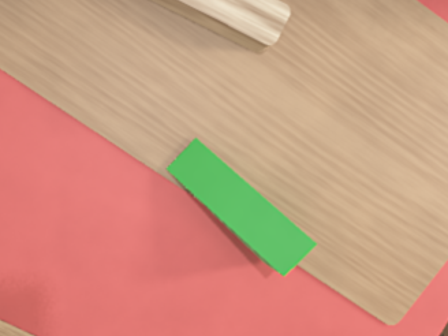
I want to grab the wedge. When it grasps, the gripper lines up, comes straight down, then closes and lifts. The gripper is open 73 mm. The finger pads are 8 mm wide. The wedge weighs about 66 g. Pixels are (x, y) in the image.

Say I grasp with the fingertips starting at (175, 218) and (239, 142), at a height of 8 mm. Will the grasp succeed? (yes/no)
yes
